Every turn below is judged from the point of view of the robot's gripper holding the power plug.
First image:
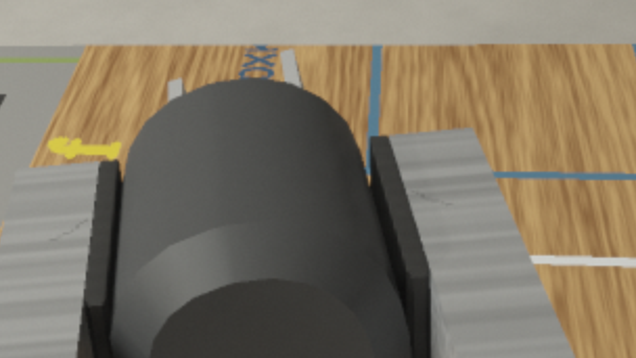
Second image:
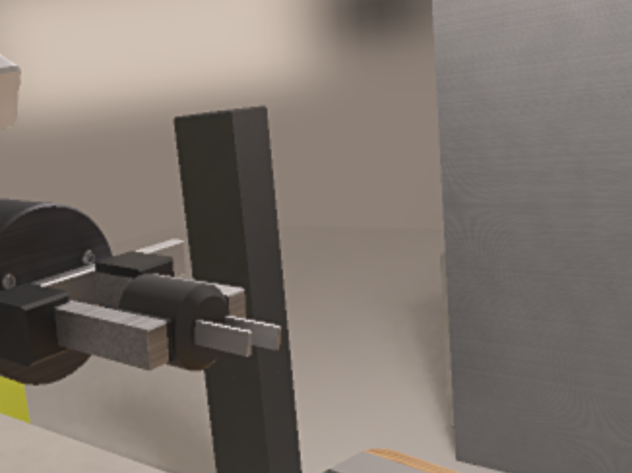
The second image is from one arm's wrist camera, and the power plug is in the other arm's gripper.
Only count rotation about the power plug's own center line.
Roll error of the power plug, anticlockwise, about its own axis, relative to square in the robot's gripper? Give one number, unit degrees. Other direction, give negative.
11
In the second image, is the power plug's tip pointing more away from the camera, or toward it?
toward
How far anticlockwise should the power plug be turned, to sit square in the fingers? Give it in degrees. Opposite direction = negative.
-11
